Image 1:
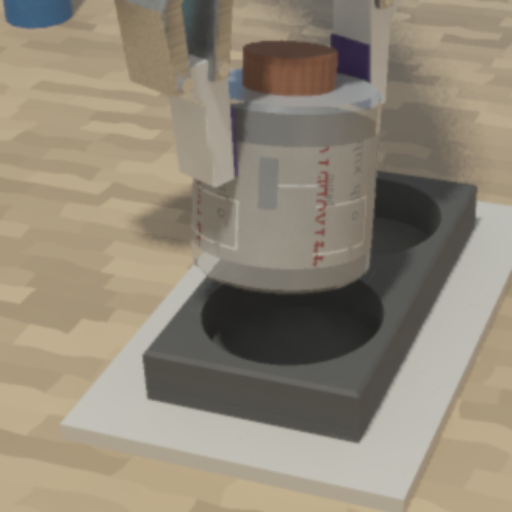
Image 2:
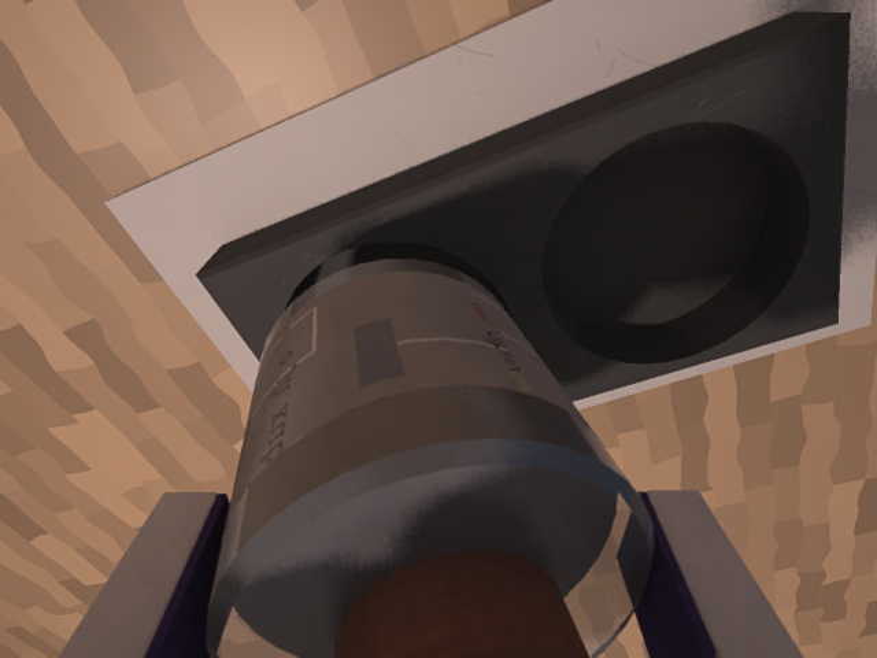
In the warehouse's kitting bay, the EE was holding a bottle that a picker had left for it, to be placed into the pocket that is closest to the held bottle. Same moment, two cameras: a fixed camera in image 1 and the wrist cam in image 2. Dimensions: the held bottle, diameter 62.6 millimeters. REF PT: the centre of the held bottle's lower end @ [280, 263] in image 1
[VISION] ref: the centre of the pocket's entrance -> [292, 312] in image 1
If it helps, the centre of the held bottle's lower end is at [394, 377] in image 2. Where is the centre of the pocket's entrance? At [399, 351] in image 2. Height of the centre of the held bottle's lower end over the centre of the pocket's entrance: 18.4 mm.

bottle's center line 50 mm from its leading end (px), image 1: [286, 123]
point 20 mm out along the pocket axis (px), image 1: [290, 264]
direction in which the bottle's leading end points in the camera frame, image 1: [-0.05, 0.91, 0.41]
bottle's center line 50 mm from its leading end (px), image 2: [433, 549]
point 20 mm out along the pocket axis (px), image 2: [394, 397]
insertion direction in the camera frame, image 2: [-0.01, -0.54, 0.84]
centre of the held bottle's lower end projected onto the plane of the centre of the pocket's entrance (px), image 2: [399, 335]
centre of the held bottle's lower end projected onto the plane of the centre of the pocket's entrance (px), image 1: [282, 307]

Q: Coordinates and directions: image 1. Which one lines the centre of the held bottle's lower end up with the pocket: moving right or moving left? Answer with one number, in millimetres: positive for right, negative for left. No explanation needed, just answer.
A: 4

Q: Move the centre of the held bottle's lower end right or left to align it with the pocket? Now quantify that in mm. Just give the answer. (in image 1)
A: right, 4 mm

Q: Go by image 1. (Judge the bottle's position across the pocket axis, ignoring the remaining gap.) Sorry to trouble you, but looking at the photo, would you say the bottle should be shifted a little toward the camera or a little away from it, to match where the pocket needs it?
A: toward

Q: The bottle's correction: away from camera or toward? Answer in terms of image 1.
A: Toward the camera.

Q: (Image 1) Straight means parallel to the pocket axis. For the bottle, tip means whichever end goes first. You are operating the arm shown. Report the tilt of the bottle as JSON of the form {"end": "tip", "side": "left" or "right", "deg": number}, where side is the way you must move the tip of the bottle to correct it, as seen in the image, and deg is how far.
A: {"end": "tip", "side": "right", "deg": 5}

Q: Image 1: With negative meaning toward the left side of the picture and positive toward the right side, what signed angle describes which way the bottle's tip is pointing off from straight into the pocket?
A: -5°

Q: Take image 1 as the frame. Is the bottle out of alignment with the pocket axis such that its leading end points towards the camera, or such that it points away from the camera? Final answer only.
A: towards

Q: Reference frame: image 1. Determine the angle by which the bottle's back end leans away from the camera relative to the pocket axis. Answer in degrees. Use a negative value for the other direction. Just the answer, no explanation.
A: 11

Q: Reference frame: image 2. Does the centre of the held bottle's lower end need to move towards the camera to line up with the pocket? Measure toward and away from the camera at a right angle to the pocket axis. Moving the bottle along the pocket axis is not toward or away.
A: no

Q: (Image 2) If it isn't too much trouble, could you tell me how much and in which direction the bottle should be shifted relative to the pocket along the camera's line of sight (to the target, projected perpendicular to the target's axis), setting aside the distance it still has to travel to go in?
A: 5 mm away from the camera
